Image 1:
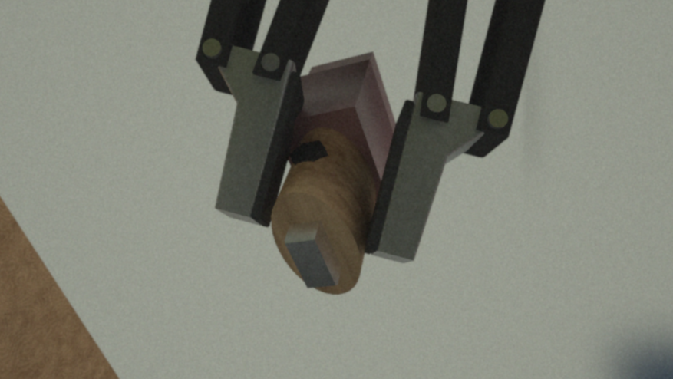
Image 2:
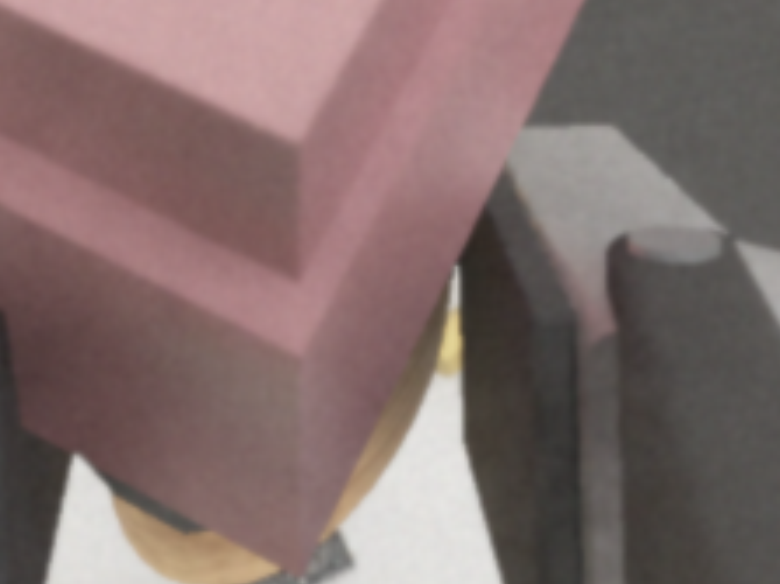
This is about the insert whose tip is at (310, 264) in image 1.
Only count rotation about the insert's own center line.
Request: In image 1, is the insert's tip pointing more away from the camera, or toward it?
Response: Toward
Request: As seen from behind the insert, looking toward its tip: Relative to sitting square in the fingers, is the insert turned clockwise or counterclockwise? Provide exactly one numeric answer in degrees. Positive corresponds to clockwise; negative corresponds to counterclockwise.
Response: 29
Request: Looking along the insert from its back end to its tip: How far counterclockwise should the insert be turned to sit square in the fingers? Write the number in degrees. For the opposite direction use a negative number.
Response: 29
